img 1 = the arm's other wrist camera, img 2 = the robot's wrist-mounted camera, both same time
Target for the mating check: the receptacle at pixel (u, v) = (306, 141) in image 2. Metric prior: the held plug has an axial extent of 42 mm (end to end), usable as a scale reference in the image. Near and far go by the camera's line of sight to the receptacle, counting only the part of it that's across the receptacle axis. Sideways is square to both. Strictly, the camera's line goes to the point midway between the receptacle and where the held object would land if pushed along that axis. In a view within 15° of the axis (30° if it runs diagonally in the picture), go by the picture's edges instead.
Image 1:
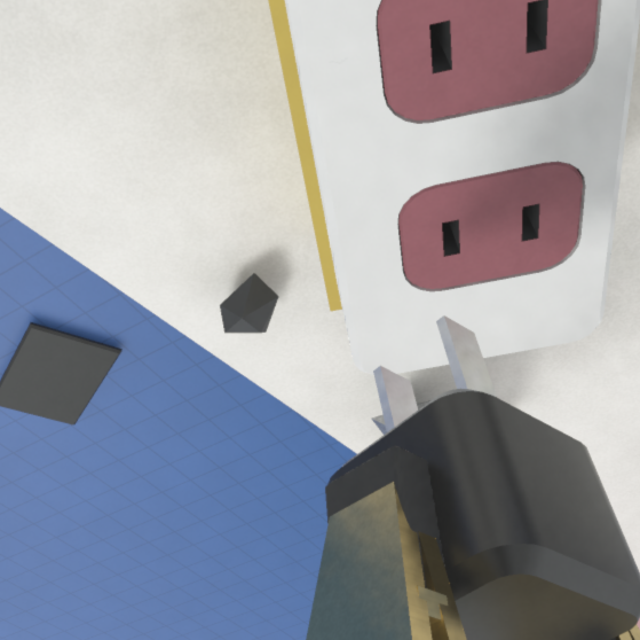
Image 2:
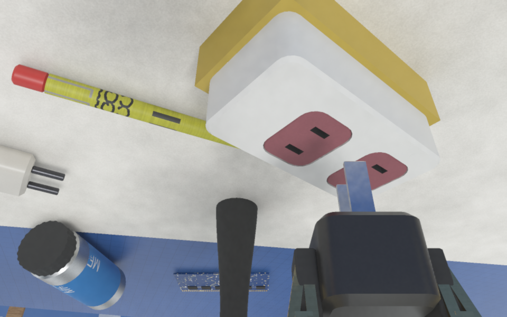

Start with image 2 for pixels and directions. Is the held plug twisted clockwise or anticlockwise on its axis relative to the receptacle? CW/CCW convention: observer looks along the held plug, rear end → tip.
Anticlockwise
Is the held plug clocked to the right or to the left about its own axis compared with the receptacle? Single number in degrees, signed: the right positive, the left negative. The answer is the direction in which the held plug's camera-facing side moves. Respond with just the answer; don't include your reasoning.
-40
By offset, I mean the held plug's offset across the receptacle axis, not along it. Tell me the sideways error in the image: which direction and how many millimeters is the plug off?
Right, 12.6 mm
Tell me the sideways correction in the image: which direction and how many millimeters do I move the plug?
Left, 12.6 mm
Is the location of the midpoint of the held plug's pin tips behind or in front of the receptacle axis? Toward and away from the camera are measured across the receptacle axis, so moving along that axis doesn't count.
In front
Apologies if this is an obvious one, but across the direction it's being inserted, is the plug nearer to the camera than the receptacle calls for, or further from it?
nearer
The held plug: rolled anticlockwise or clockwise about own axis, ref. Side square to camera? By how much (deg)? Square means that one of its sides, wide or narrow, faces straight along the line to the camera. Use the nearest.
16° clockwise
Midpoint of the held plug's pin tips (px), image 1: (422, 350)
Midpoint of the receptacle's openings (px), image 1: (490, 230)
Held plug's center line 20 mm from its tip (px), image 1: (455, 467)
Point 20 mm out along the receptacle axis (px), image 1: (528, 320)
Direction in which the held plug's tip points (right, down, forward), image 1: [-0.06, -0.69, 0.72]
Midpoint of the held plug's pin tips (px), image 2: (350, 173)
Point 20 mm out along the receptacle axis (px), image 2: (311, 188)
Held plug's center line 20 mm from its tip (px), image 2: (360, 234)
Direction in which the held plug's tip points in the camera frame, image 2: [0.00, -0.80, 0.59]
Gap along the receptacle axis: 21.9 mm
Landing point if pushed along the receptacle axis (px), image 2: (340, 119)
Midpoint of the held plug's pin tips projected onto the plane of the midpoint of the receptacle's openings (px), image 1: (393, 249)
